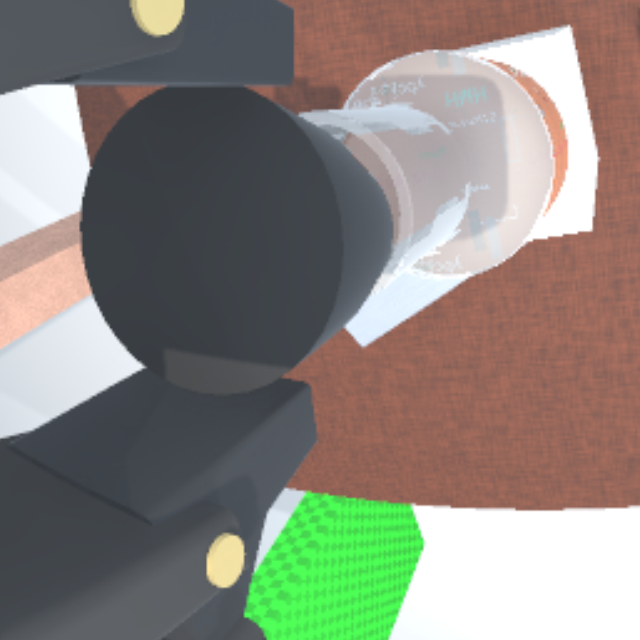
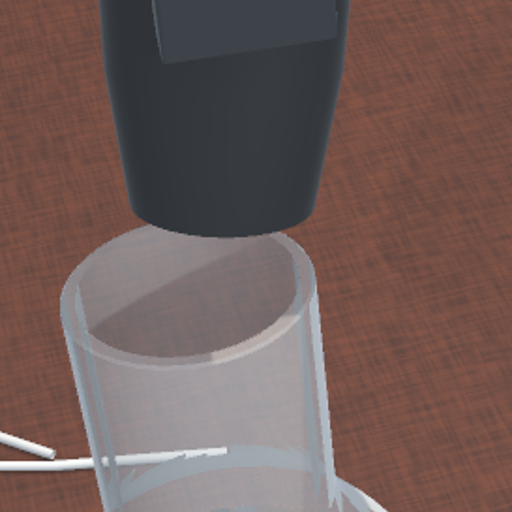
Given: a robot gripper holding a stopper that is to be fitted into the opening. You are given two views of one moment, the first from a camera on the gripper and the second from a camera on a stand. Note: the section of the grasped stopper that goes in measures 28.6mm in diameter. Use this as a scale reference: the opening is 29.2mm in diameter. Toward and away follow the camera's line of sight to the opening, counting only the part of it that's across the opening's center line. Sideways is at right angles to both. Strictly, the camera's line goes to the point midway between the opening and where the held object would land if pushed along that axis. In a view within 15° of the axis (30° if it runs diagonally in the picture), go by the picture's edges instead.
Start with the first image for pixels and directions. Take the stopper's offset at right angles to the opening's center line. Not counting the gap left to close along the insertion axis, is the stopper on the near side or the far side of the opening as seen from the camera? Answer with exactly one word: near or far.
near

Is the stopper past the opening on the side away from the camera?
No

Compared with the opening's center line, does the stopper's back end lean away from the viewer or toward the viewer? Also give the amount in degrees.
Toward, 12°

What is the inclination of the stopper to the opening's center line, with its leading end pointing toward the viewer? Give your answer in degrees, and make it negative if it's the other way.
-12

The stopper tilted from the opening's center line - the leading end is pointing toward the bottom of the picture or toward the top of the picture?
Down

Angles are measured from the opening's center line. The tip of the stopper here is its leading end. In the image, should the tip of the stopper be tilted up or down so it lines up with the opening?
up
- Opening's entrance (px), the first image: (320, 210)
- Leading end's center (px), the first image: (317, 228)
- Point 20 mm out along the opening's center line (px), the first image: (253, 234)
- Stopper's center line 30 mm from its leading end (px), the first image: (218, 236)
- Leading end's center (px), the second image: (222, 202)
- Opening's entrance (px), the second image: (186, 286)
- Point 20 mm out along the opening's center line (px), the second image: (165, 151)
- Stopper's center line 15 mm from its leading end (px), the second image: (223, 83)
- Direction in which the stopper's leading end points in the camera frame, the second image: [-0.03, 0.87, 0.49]
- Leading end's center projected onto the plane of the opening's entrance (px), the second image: (233, 279)
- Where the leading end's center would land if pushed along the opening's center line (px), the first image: (352, 214)

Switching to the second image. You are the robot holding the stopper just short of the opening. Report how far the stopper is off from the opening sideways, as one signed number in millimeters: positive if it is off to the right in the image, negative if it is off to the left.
+6 mm

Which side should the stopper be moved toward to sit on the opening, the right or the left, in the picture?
left
